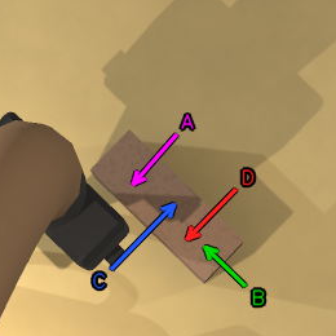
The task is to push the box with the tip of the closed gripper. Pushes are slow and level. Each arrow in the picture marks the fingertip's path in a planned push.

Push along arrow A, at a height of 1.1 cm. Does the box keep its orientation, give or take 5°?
No
